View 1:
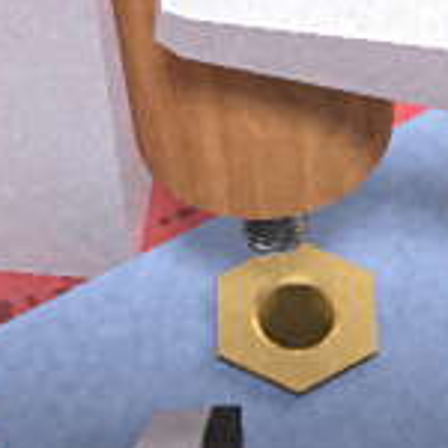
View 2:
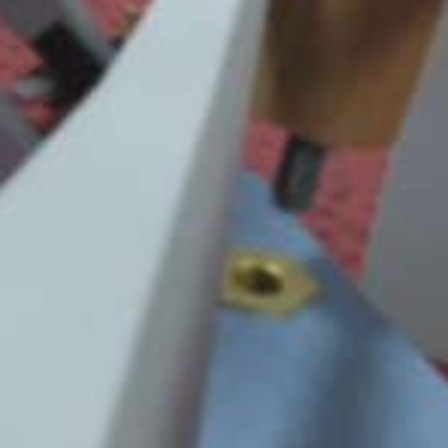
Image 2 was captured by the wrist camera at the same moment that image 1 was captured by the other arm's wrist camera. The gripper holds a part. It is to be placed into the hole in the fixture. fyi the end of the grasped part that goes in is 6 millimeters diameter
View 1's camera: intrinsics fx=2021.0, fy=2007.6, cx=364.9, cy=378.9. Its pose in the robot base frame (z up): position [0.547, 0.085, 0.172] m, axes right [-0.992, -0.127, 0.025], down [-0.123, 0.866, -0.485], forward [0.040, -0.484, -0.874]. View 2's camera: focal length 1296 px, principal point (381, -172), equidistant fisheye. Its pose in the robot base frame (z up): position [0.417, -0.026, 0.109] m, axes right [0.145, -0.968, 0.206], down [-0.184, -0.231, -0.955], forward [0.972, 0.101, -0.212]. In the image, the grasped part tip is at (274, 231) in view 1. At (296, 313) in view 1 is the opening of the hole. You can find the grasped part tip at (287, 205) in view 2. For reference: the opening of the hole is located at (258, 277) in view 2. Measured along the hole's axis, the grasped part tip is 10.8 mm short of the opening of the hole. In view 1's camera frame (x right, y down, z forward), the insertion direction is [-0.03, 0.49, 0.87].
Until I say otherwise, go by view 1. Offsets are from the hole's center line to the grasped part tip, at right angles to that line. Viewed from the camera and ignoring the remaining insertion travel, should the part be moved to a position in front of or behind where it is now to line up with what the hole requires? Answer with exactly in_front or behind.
in_front

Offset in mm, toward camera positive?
-2 mm

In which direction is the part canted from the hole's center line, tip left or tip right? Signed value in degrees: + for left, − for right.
-3

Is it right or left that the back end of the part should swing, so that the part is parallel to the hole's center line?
right

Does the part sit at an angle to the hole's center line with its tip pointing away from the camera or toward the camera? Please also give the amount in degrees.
toward, 6 degrees

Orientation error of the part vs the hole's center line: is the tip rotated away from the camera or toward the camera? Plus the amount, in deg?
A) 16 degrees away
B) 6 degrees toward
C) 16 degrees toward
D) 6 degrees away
B
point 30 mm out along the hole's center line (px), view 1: (294, 114)
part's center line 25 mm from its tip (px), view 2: (345, 33)
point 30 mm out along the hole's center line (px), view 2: (300, 76)
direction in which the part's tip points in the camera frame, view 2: [-0.31, 0.94, 0.16]
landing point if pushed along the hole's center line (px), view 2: (272, 273)
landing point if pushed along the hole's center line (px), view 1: (276, 296)
